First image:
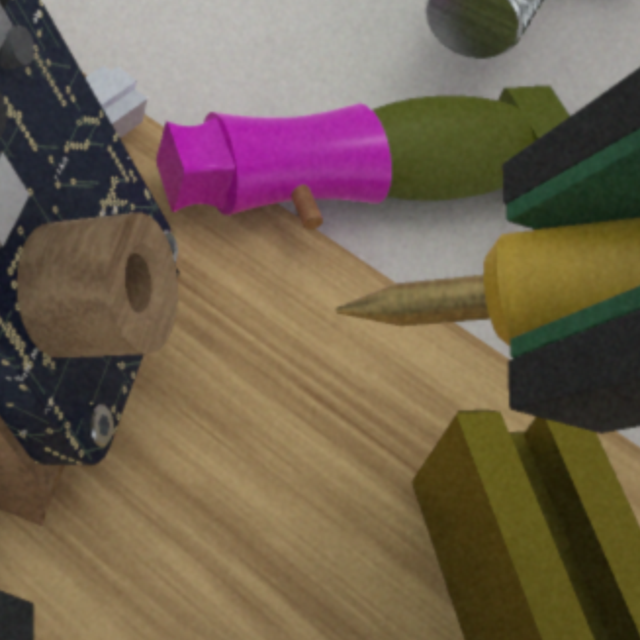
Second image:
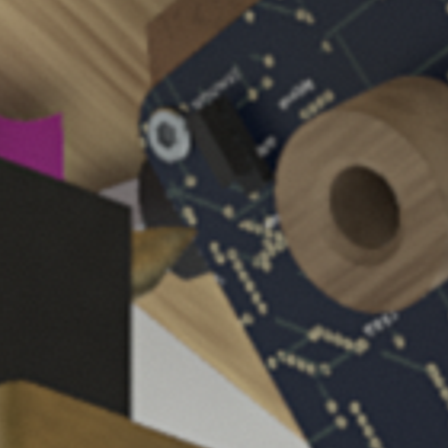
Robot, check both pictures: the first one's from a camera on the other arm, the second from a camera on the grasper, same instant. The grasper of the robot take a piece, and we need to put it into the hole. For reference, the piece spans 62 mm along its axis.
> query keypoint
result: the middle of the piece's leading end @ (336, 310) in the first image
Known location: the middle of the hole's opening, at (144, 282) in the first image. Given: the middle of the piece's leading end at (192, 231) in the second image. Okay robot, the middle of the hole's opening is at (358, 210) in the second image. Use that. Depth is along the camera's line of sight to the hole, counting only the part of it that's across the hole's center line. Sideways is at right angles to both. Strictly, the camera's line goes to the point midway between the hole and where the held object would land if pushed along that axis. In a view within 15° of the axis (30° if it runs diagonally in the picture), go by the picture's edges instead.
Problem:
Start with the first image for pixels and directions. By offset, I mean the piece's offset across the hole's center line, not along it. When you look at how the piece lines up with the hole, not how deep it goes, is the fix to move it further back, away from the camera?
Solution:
No

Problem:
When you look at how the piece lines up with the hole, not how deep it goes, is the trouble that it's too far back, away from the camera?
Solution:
Yes

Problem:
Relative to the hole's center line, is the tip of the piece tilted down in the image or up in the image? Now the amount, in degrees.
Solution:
down, 2°

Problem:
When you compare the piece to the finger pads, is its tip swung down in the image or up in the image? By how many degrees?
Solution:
down, 2°

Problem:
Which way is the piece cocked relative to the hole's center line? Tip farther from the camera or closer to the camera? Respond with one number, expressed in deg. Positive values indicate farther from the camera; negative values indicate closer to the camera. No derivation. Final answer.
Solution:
-1
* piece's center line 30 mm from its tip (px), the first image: (602, 286)
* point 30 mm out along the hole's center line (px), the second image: (172, 322)
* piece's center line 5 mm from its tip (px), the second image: (155, 251)
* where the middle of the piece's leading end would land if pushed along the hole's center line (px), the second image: (344, 150)
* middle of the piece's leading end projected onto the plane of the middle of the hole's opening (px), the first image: (155, 321)
